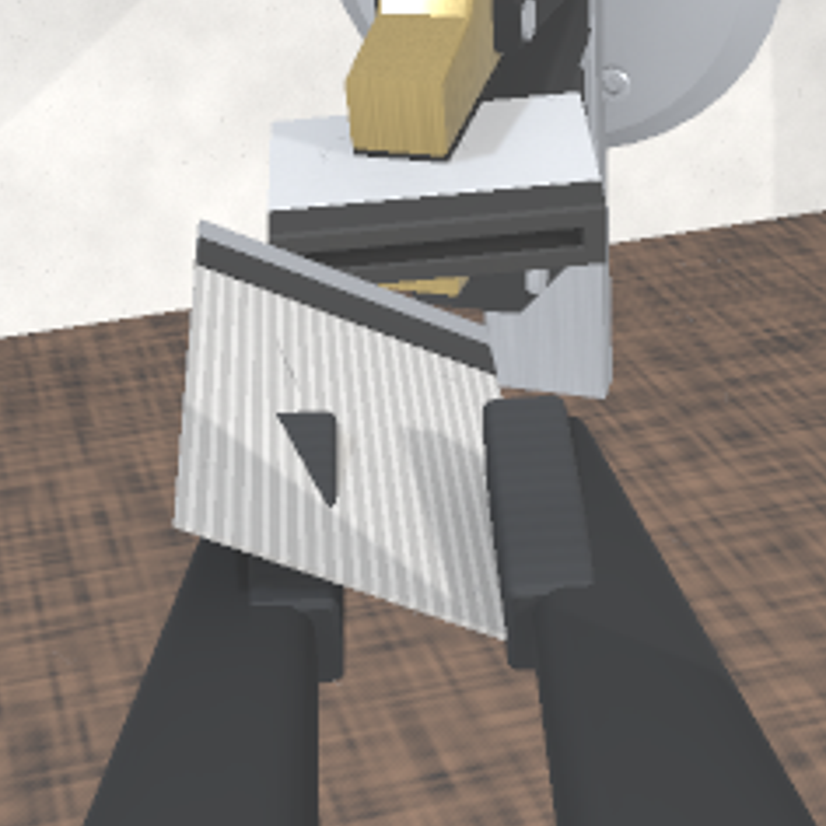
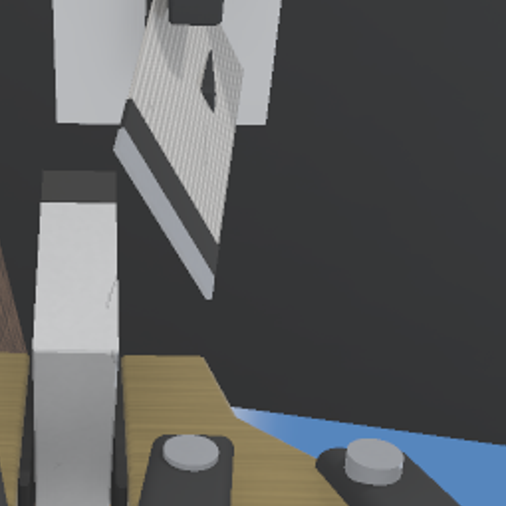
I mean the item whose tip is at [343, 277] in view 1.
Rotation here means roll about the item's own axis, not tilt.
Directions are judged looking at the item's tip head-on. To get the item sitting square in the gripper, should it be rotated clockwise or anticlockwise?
Clockwise
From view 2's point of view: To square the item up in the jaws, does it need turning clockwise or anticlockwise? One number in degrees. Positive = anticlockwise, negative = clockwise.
-27
